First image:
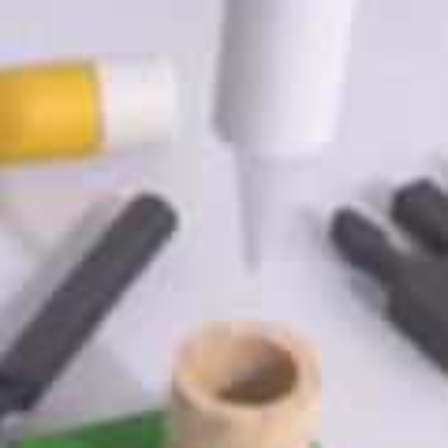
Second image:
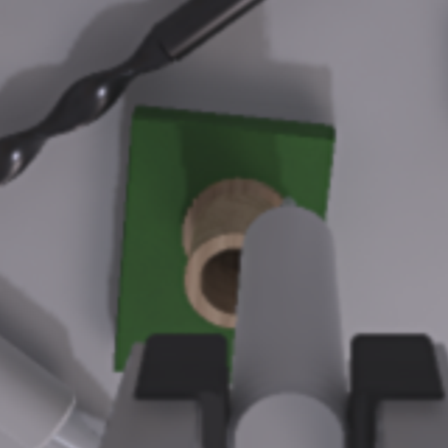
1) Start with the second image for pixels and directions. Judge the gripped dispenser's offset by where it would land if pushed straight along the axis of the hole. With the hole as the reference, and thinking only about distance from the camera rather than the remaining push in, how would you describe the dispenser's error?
Closer to the camera than the target

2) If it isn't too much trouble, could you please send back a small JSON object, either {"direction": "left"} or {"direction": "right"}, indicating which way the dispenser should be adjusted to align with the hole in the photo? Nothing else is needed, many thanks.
{"direction": "left"}

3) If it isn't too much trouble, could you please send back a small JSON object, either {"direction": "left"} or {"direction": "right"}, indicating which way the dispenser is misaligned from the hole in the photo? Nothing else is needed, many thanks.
{"direction": "right"}
